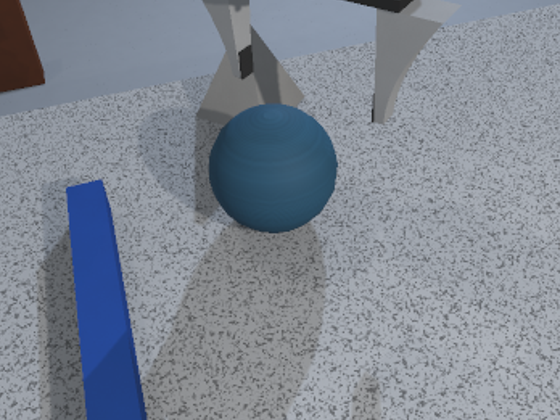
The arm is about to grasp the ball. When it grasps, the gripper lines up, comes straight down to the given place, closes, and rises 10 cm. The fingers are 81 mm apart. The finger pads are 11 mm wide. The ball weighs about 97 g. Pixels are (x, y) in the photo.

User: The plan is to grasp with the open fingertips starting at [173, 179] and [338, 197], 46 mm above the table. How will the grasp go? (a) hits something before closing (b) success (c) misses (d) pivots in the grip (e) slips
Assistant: e
